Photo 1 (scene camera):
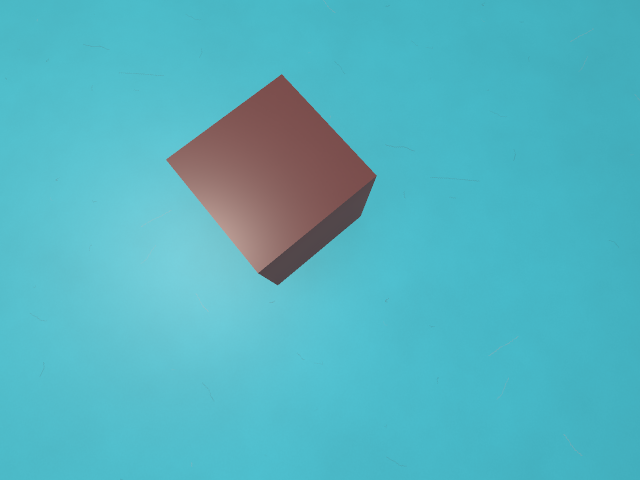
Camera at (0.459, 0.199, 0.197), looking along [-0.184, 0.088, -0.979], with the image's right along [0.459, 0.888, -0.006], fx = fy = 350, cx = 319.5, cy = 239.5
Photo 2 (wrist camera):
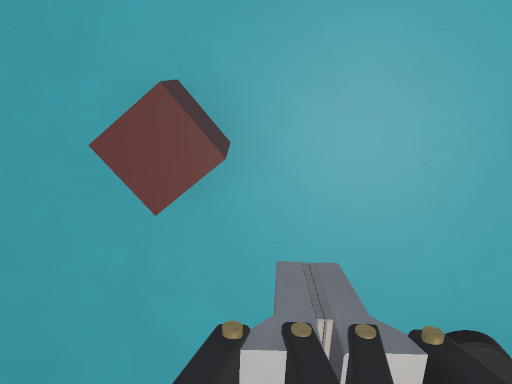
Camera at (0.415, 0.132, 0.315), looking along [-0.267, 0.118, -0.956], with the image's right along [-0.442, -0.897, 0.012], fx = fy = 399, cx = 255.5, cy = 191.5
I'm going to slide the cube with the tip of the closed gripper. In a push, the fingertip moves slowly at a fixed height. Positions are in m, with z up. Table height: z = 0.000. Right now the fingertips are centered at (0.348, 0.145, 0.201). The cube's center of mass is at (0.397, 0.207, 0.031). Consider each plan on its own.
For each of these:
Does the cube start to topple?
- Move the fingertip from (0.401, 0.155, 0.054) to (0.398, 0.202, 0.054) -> No.
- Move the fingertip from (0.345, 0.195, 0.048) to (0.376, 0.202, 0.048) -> No.
